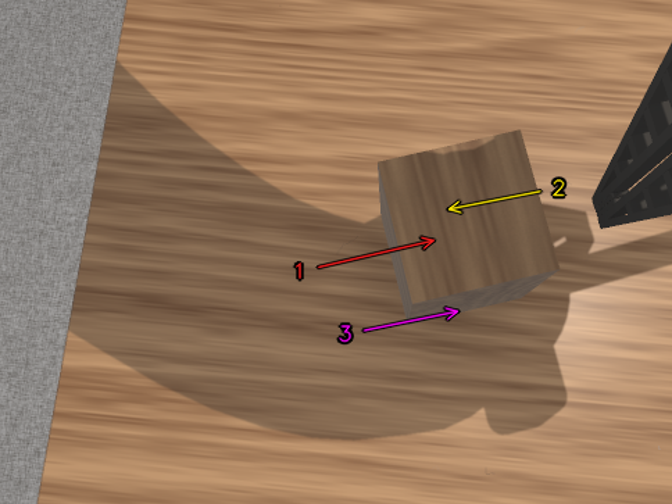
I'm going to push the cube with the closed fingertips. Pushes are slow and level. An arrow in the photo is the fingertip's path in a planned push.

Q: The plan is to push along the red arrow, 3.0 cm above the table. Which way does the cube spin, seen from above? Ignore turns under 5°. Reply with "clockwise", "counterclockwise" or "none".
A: none
